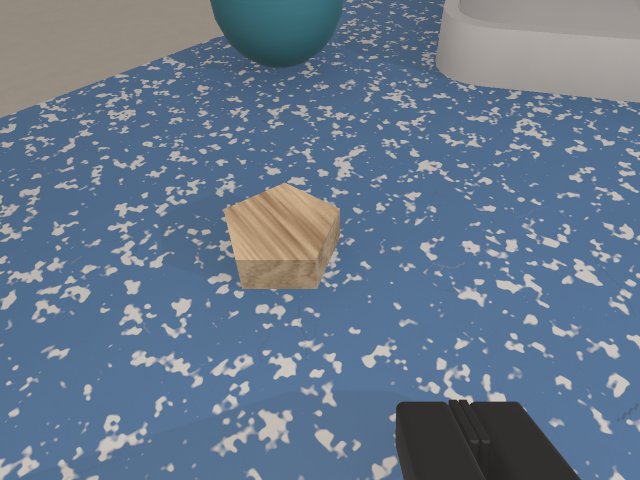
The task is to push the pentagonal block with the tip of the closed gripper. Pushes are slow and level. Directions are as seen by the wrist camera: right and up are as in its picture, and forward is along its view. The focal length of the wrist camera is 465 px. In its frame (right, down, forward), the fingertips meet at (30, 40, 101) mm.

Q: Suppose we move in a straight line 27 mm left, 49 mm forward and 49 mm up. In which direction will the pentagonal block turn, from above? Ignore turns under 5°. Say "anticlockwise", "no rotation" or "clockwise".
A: anticlockwise
